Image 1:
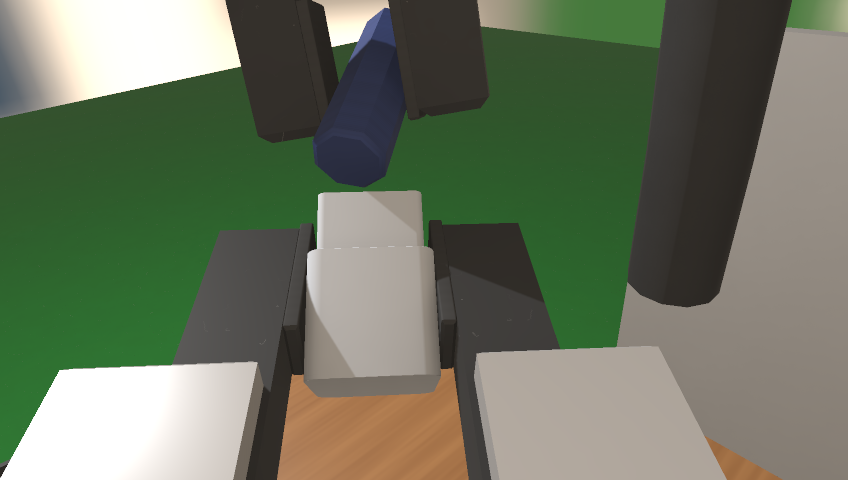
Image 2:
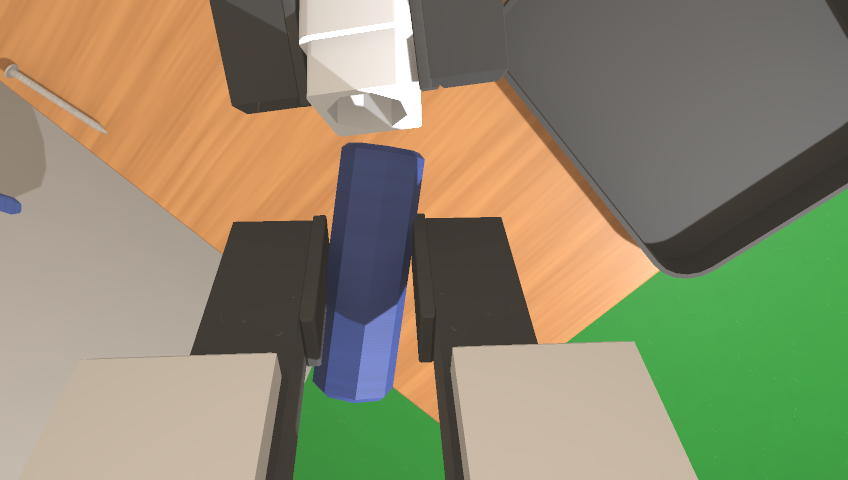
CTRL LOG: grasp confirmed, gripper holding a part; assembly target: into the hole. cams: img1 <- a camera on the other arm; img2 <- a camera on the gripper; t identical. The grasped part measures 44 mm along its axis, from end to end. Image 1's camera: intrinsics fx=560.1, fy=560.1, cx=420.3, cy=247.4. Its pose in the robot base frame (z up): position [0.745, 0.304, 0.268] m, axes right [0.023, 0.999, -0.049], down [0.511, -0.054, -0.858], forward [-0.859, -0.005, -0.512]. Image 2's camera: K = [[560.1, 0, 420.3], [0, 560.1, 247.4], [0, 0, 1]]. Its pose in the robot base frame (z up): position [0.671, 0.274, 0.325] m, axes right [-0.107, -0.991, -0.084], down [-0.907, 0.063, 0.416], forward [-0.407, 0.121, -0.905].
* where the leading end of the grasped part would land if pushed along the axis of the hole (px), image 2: (383, 101)
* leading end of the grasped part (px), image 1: (348, 162)
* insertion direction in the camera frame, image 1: [0.05, 0.93, -0.38]
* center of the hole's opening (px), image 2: (367, 112)

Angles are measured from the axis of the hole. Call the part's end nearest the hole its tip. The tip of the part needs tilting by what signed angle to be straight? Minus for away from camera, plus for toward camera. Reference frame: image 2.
-20°

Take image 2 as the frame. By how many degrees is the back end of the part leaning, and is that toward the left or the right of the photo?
9°, toward the left.

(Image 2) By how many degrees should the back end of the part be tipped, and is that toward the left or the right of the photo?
9°, toward the right.

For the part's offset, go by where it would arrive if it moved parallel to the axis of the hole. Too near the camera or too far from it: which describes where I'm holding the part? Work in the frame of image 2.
Too near the camera.

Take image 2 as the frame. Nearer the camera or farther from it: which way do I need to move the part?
Farther from it.
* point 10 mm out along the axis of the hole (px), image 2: (368, 163)
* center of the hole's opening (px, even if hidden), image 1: (371, 214)
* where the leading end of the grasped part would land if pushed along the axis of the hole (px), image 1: (348, 206)
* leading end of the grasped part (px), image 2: (384, 147)
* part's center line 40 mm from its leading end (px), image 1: (392, 45)
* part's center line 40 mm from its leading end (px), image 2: (355, 366)

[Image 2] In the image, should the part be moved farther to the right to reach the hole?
No

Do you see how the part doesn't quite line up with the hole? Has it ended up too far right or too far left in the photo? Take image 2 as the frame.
It's ended up too far right.
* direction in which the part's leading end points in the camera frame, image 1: [-0.18, 0.76, -0.62]

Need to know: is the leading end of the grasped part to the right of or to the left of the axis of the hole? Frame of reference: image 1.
left

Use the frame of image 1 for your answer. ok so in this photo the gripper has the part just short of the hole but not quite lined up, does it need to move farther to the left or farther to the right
farther to the right
